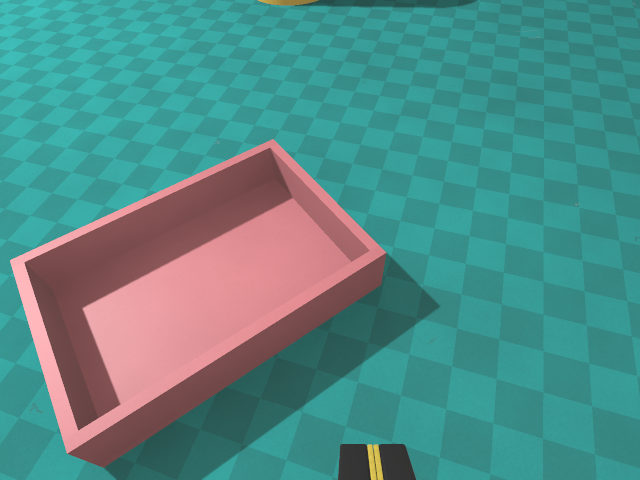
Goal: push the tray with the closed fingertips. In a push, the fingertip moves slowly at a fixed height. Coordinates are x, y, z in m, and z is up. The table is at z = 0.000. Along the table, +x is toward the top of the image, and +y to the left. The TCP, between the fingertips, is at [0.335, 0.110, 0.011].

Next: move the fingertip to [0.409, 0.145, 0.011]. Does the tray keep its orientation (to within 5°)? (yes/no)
no
